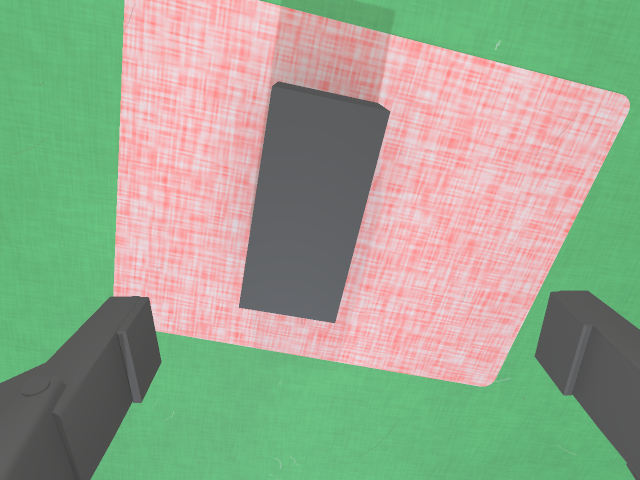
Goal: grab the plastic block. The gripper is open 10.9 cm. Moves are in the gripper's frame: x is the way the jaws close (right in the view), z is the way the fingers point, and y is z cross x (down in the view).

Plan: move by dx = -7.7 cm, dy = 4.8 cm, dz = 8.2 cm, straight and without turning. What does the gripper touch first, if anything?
Nothing

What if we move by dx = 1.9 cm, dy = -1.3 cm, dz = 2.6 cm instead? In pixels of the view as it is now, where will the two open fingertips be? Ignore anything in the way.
[235, 247] and [566, 243]

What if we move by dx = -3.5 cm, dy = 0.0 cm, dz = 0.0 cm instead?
[31, 331] and [420, 326]
